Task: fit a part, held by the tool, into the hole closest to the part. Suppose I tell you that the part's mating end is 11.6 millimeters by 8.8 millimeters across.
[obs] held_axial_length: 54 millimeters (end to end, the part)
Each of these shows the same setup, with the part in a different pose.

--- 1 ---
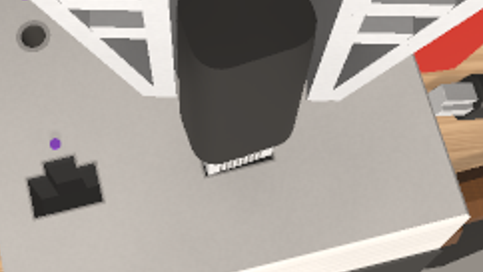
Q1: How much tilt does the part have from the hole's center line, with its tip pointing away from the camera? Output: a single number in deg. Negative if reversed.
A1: -3

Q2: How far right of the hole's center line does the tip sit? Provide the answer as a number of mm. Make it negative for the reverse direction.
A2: -0.2

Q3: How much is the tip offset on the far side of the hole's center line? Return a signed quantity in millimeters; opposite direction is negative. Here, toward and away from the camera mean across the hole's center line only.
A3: -0.1

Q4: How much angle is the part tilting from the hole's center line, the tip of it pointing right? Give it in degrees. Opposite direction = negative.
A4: -2

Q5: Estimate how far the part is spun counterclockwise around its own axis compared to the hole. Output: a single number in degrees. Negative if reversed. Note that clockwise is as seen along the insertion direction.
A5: +5
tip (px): (233,148)

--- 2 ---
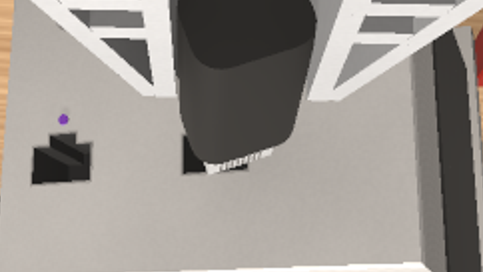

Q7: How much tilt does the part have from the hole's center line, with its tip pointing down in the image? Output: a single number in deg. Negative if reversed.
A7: +4

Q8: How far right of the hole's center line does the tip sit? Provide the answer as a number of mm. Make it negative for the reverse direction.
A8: +4.4

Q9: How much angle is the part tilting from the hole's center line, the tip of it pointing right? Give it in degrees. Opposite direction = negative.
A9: -20

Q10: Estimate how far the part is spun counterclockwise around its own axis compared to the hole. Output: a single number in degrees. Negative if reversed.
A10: +20
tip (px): (233,148)

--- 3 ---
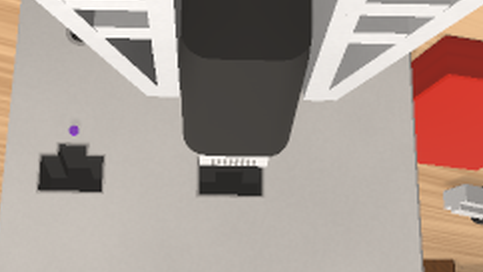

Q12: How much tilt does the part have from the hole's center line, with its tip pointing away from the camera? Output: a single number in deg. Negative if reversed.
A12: 0

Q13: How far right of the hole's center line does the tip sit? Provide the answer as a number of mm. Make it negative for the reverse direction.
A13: 0.0

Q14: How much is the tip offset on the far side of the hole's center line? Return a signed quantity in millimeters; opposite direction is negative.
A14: -0.2

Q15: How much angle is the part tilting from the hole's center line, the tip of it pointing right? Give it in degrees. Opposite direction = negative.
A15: 0

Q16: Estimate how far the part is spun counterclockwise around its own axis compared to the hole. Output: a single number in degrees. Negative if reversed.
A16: 0
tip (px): (233,148)

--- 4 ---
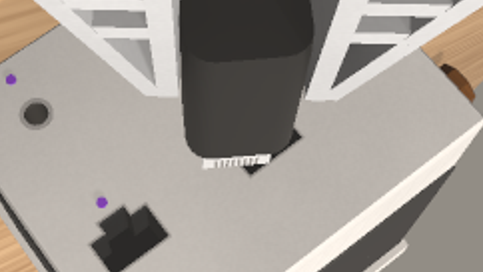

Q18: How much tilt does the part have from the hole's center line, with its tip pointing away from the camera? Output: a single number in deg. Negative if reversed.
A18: 0

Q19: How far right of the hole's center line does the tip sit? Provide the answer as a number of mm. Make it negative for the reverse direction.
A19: -5.2

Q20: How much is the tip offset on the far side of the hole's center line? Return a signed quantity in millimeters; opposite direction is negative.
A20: -5.0

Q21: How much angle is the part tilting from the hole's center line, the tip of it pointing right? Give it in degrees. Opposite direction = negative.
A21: 0

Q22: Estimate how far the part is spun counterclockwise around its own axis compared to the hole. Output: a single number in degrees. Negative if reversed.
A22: -32
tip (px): (233,148)

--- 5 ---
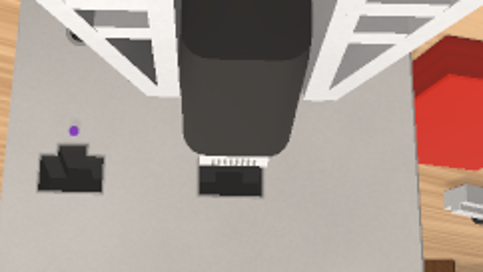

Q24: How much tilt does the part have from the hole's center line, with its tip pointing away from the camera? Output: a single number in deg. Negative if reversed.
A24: 0

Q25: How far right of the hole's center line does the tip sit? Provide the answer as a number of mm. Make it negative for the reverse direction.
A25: 0.0

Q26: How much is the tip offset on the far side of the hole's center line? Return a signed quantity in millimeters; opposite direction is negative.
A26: 0.0

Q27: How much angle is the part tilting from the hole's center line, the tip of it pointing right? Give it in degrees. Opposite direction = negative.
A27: 0

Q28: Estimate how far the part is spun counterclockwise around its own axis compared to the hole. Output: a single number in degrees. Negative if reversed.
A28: 0
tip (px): (233,148)

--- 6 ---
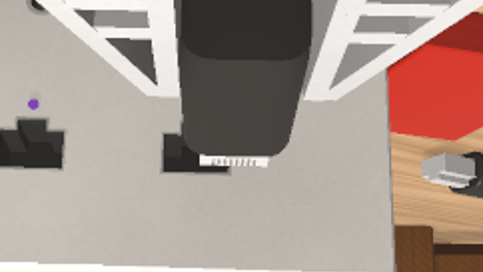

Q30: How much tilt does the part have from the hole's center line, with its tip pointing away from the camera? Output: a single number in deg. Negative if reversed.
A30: -2

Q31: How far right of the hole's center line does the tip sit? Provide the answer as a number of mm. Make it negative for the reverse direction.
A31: +6.5

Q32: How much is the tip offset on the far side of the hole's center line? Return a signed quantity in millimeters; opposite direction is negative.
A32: -0.8

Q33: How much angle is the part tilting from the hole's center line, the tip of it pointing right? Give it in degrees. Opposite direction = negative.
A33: +1

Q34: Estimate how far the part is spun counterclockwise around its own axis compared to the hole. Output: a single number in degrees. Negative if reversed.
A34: 0
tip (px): (233,148)

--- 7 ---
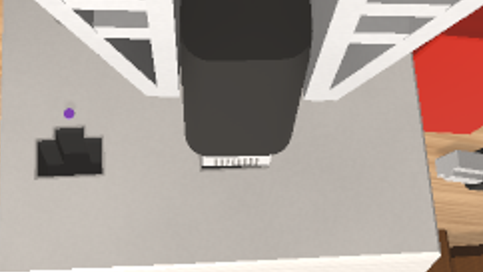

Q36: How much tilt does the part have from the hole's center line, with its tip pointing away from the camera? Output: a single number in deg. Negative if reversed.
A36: 0

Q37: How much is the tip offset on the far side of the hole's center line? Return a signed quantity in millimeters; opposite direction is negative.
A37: -3.3

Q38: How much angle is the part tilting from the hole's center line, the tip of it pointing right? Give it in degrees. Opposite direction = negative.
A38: 0

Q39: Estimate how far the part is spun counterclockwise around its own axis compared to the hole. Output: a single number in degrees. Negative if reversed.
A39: -1
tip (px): (235,147)
